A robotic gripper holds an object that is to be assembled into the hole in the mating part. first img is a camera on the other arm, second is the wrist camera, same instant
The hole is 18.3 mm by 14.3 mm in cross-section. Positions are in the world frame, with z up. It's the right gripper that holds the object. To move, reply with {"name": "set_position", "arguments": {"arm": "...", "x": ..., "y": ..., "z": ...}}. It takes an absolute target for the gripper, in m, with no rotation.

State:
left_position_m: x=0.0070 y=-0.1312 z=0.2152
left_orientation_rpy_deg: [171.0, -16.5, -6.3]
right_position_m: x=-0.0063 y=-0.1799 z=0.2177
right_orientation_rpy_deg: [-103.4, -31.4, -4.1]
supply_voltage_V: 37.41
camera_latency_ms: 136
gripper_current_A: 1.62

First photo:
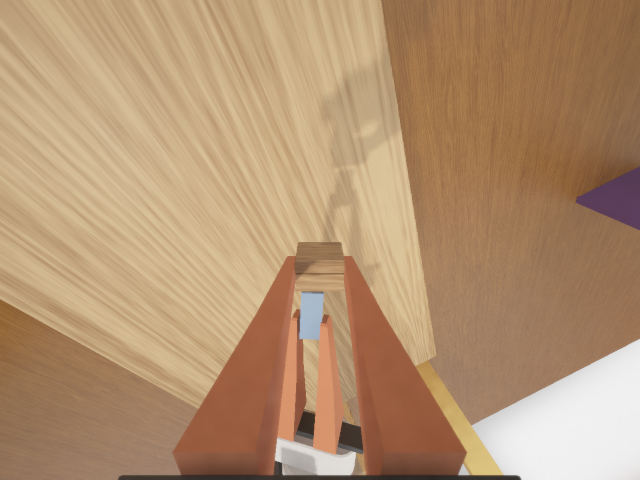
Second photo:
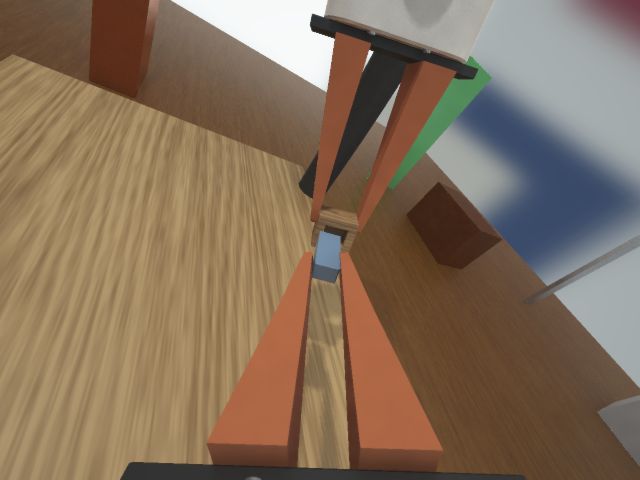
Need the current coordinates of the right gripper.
x=-0.0063 y=-0.1799 z=0.2177
